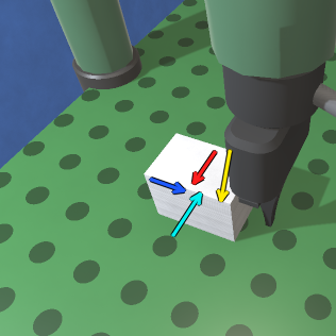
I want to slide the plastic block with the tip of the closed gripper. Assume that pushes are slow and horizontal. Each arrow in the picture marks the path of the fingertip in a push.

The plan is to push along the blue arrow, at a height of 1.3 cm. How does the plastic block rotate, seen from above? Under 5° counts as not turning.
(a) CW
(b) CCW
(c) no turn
c
